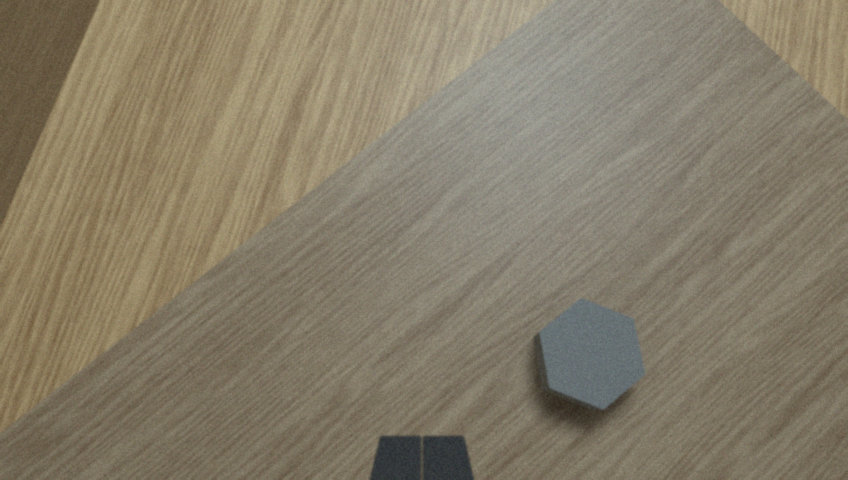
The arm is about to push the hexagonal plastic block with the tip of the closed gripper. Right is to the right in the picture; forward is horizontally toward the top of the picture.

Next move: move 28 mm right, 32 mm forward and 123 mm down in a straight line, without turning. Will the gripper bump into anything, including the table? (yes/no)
no
